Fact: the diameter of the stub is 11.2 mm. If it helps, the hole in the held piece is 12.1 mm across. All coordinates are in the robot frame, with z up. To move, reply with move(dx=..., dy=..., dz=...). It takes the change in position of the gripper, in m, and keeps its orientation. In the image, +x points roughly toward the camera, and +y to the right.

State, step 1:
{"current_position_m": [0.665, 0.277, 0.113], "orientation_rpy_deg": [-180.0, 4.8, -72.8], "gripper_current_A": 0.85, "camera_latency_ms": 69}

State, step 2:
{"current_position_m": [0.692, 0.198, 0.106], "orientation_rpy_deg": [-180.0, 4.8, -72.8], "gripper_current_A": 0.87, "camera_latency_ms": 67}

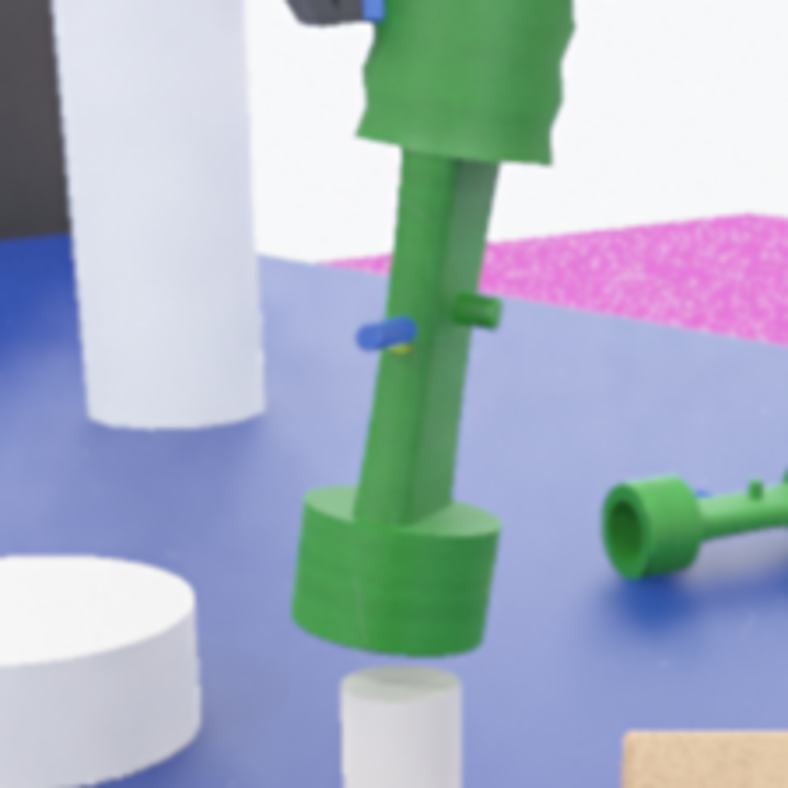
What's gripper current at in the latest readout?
0.87 A
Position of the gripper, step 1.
[0.665, 0.277, 0.113]
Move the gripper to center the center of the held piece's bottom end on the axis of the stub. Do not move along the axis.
move(dx=0.004, dy=0.002, dz=0.000)
